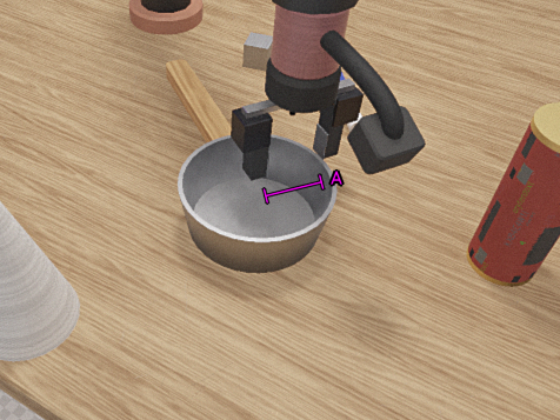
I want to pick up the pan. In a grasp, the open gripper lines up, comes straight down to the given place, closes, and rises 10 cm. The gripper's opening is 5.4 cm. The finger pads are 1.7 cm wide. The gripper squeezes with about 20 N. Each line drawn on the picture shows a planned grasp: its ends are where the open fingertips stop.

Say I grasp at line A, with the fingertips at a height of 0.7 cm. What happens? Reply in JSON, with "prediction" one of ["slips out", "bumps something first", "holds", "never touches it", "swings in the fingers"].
{"prediction": "swings in the fingers"}
